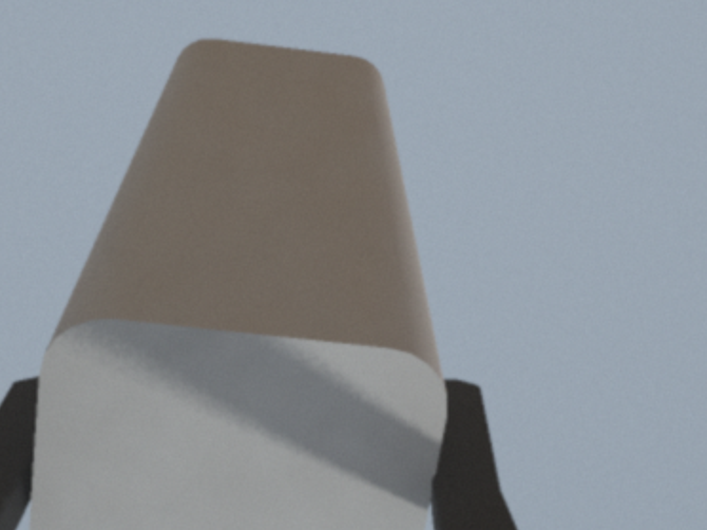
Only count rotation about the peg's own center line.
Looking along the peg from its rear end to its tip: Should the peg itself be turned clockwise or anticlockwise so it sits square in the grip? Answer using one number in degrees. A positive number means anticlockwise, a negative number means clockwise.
+8.1
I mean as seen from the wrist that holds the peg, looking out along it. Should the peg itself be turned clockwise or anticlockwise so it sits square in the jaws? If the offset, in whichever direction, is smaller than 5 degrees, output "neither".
Anticlockwise
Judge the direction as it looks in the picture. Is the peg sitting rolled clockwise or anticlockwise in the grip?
Clockwise
